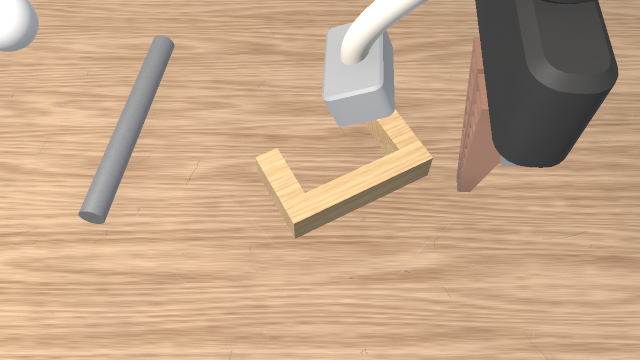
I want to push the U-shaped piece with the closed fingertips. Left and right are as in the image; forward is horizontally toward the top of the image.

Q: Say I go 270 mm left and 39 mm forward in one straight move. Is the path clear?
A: No.
